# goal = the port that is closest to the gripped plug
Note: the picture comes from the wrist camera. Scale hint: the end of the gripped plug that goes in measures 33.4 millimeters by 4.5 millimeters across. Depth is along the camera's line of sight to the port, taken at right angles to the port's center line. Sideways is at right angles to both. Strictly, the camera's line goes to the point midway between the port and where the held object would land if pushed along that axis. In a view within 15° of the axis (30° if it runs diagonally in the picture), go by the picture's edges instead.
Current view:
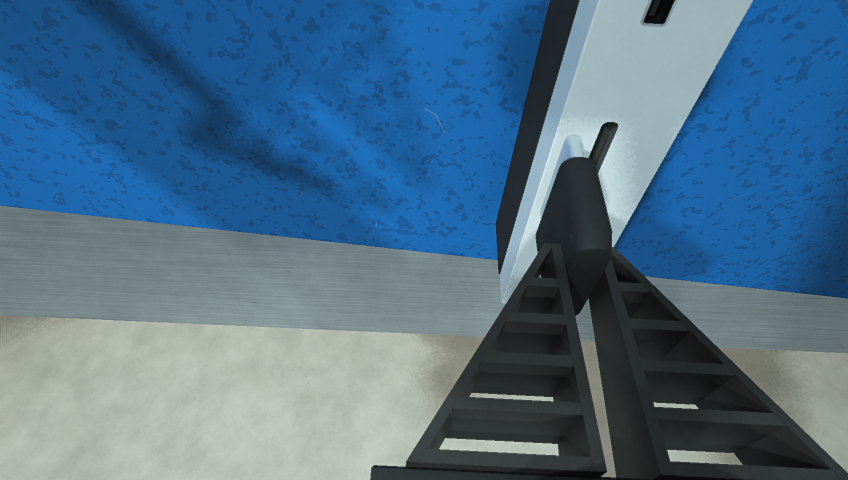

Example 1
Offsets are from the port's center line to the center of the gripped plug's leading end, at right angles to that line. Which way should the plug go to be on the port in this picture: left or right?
right

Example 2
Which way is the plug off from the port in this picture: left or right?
left

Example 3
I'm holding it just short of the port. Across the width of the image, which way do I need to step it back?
To the right.
